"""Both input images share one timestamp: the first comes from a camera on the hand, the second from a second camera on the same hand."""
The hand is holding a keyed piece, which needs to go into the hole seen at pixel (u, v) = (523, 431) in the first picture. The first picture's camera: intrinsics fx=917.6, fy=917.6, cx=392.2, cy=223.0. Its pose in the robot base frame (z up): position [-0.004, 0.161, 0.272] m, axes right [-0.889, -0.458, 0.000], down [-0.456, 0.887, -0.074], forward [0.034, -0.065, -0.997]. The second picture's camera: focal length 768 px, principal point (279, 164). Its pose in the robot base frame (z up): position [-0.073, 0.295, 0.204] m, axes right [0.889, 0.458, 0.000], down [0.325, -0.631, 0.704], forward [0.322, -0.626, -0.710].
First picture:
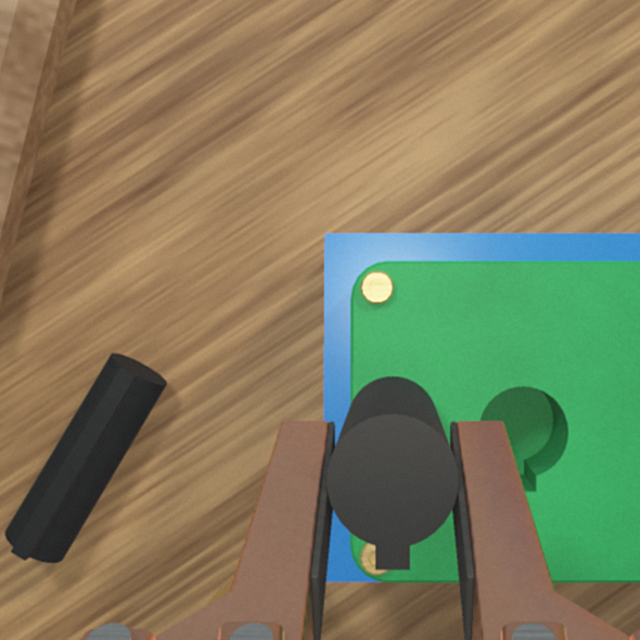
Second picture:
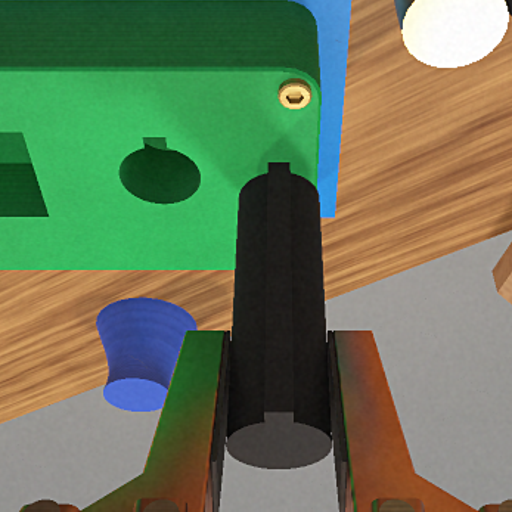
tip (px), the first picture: (392, 421)
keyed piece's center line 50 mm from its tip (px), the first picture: (392, 471)
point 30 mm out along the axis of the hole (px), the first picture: (548, 458)
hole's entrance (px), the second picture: (160, 176)
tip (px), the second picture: (279, 200)
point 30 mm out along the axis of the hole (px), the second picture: (143, 286)
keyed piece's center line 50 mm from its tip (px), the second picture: (279, 411)
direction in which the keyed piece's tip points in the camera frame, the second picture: [0.00, -0.70, 0.71]
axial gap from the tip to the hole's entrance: 4.7 mm
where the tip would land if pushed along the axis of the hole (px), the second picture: (279, 184)
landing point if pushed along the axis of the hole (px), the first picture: (392, 418)

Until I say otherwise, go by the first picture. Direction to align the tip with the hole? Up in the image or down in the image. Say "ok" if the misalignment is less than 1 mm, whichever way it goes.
down

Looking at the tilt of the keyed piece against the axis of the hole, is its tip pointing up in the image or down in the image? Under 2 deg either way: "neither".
neither

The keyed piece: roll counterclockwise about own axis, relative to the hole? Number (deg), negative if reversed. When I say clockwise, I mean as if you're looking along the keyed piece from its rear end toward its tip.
0

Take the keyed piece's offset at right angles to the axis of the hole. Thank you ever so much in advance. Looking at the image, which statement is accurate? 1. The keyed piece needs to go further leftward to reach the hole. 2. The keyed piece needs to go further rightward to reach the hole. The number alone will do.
2

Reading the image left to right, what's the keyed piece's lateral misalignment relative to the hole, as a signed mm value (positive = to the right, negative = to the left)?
-26.5 mm

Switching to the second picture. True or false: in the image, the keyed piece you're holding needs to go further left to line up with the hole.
True

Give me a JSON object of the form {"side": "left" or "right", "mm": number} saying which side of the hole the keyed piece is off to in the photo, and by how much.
{"side": "right", "mm": 26.6}
